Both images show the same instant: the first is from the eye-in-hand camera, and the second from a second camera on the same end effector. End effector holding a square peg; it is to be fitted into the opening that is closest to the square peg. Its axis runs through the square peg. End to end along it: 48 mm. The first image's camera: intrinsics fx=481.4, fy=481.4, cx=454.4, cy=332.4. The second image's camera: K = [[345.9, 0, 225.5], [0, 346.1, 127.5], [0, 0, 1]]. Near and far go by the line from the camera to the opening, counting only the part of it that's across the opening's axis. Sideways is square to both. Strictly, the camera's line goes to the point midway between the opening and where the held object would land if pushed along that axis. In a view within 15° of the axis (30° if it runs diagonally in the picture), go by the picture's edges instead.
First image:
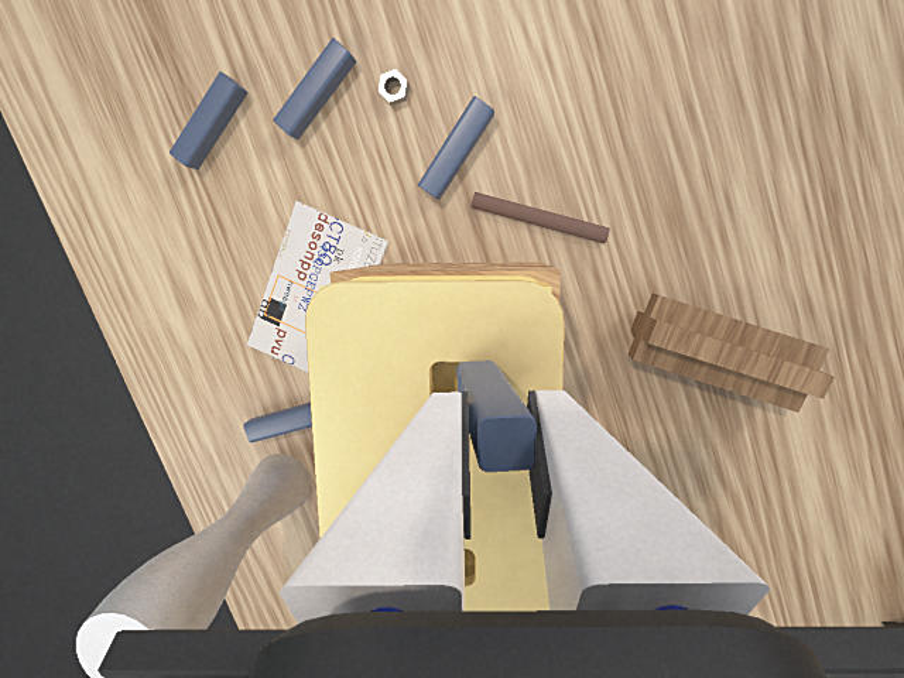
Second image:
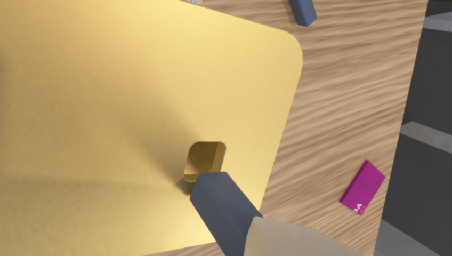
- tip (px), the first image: (477, 380)
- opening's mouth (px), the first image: (452, 383)
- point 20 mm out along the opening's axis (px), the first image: (443, 405)
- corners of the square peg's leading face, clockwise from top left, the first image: (456, 361), (496, 359), (497, 398), (457, 400)
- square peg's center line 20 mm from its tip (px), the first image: (486, 400)
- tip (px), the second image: (208, 186)
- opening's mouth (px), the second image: (205, 161)
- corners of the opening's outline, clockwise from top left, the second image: (191, 141), (227, 142), (217, 179), (182, 181)
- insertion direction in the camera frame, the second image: [-0.55, -0.36, 0.76]
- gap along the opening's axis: 2.1 mm
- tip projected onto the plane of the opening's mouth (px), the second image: (205, 182)
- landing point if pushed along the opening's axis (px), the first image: (477, 378)
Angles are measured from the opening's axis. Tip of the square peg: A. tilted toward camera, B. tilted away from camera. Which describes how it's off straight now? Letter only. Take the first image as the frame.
B
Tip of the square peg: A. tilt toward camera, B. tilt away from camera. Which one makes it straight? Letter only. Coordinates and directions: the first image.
A
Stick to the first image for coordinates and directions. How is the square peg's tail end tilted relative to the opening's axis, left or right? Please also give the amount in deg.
10.1° right
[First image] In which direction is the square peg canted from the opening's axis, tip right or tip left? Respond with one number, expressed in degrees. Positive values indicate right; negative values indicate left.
-10.1
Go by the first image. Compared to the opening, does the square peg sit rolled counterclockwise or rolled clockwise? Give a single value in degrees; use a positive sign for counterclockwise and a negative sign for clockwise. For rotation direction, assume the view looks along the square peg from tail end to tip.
+0.8
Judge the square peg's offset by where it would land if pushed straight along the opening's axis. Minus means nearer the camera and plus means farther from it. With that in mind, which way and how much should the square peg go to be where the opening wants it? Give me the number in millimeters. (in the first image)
+4.1 mm
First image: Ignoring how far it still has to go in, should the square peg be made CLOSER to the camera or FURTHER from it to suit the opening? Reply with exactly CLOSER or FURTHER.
FURTHER
